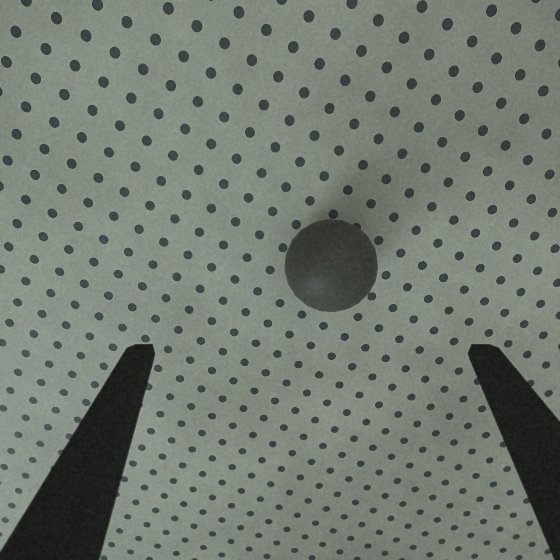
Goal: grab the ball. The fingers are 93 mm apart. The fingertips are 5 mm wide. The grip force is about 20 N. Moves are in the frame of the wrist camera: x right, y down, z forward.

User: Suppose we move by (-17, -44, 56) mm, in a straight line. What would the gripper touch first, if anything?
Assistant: The table
